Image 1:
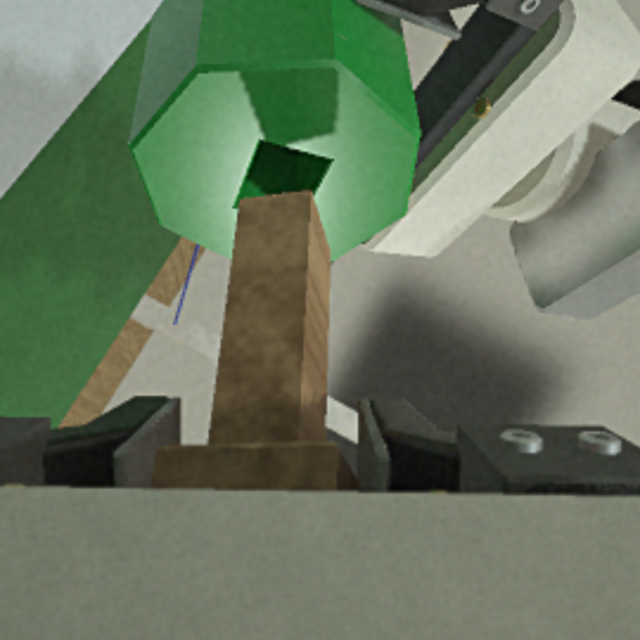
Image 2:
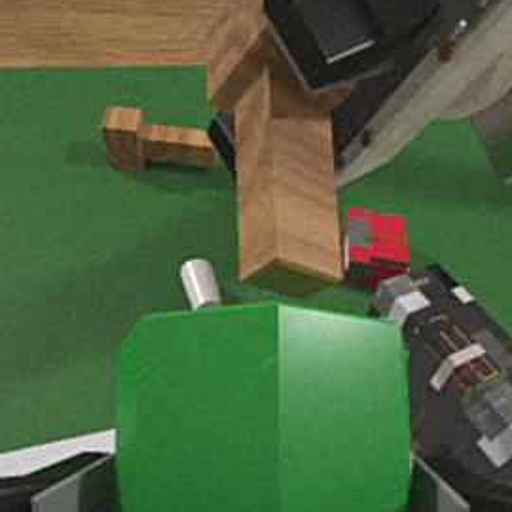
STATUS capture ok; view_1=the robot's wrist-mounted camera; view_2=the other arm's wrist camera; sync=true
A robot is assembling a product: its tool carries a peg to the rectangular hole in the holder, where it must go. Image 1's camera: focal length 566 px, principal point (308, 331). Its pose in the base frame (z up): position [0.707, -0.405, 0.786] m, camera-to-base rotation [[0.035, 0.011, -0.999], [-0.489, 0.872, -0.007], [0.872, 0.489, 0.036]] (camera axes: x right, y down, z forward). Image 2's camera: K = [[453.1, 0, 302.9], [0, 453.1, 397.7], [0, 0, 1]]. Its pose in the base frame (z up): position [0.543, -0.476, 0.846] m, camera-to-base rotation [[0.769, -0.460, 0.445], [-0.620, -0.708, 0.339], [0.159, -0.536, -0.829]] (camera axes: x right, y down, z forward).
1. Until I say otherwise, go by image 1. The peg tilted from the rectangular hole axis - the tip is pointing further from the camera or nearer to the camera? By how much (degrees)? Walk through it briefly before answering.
If it were straight, the peg would be seen about 50° from end-on
It's seen about 51° from end-on
Its back end leans 51 - 50 = 1° further from the camera, so its tip points nearer to the camera
So: 1° nearer
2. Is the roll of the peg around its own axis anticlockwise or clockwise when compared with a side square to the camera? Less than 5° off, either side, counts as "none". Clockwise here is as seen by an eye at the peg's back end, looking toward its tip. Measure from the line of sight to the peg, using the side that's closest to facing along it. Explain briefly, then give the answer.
Across its tip, its midline runs from (259, 226) to (317, 220)
Square to the camera, that would run from (258, 220) to (317, 226)
So it's rolled about 17° anticlockwise
So: Anticlockwise
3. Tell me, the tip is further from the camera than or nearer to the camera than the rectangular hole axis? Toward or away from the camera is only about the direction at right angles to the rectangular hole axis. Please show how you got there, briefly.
Image 1: tip at (288, 223), rectangular hole at (280, 185)
Image 2: tip at (291, 284), rectangular hole at (270, 346)
Let g be the gap along the axis, d the offset away from image 1's camera, and s the offset to the right in image 1
s ≈ 1.5 mm
In image 1 it looks 7.1 mm out along the axis: 0.72 g + 0.69 d - 0.01 s = 7.1
In image 2 it looks 4.7 mm across the axis (right is positive): -0.93 d + 0.37 s = 4.7
Solving: g = 14.2 mm, d = -4.5 mm
So: Nearer
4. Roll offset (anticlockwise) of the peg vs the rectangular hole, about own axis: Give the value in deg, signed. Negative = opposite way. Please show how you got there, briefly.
Across its tip, its midline runs from (259, 226) to (317, 220)
Matched to the rectangular hole, that would run from (259, 215) to (315, 231)
So it's rolled about 33° anticlockwise
So: 33
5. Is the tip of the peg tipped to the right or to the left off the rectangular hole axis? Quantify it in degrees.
4° right
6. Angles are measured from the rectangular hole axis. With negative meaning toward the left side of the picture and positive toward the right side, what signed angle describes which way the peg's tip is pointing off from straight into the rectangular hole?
+4°
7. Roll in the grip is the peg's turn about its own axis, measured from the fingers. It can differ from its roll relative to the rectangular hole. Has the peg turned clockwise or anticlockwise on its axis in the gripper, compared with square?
Anticlockwise
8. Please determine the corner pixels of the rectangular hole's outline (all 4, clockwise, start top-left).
(260, 141), (331, 160), (297, 221), (234, 207)
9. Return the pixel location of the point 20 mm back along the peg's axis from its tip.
(281, 313)
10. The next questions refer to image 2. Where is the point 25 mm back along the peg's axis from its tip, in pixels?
(286, 182)
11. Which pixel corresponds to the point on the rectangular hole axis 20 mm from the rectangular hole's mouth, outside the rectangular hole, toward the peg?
(270, 258)
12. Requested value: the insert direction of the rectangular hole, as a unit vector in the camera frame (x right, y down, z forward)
[0.01, 0.99, -0.12]
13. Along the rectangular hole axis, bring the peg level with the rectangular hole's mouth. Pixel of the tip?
(292, 347)
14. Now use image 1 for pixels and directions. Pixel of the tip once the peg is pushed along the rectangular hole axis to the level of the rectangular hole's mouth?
(287, 169)
